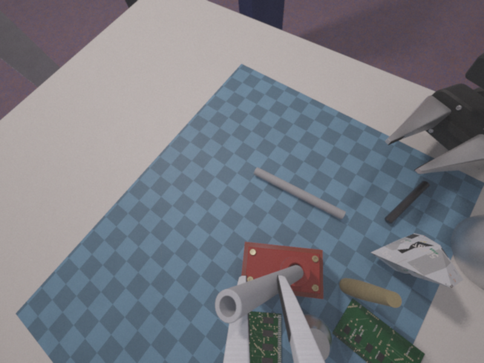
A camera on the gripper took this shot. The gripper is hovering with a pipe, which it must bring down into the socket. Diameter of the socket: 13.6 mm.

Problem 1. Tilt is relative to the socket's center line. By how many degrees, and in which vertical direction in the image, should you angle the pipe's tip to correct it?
3° down
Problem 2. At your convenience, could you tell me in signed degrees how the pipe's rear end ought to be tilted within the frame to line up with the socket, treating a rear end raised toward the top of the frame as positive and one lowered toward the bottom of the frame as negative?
+3°
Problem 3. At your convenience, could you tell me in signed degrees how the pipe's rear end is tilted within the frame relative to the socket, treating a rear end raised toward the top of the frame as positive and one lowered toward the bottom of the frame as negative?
-3°
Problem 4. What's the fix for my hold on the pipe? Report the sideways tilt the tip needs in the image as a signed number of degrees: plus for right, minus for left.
-20°
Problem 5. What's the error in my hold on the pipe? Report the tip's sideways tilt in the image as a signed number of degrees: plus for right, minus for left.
20°
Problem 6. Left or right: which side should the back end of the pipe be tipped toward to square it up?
Right
